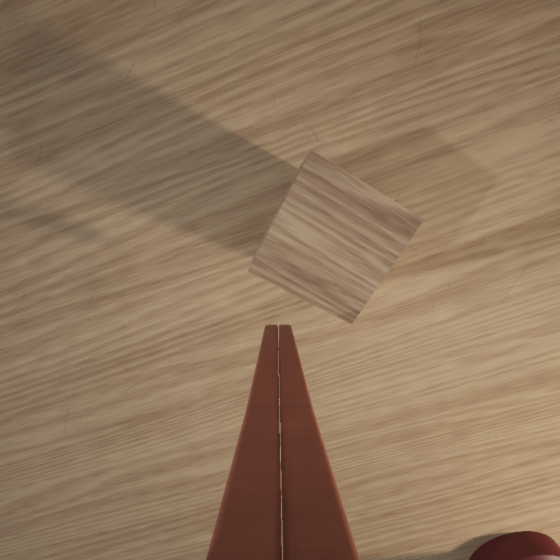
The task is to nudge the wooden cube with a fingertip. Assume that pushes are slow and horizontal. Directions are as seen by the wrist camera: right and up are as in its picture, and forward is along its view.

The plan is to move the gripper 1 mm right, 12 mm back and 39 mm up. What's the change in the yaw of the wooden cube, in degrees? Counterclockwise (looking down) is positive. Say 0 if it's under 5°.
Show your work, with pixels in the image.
The push goes from (278, 328) to (279, 246).
In the image, it goes mostly up.
The center of mass is at (322, 237). Projected to the push's height, it's at (328, 242).
The push's line passes left of the center of mass.
Pushing up, left of the center of mass, turns it clockwise.
Answer: -25
